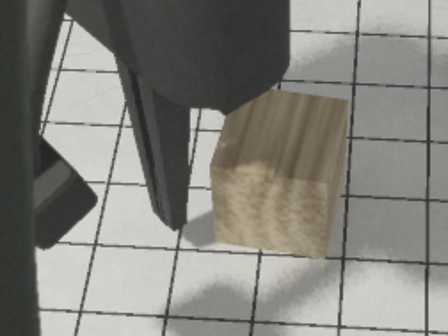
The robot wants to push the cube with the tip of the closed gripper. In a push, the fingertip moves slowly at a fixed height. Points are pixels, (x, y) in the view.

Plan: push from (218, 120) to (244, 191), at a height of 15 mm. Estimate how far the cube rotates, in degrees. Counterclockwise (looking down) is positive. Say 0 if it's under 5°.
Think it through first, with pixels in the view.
In the view, it goes mostly down.
The center of mass is at (280, 171). Projected to the push's height, it's at (281, 185).
The push's line passes left of the center of mass.
Pushing down, left of the center of mass, turns it counterclockwise.
Answer: 26
